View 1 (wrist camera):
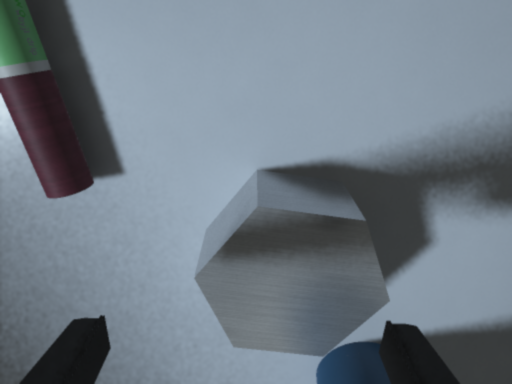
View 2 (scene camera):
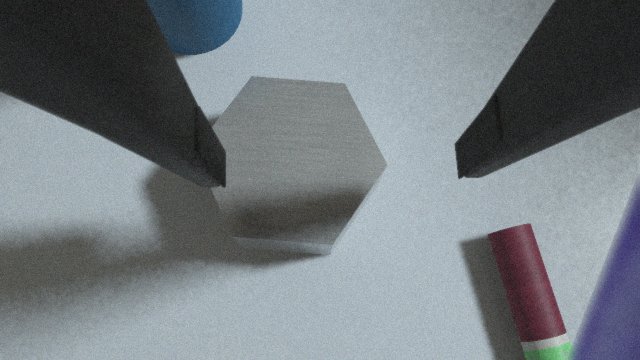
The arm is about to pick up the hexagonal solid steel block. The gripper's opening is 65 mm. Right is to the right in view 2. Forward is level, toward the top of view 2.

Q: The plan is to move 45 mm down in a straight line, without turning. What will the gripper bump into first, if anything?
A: The hexagonal solid steel block
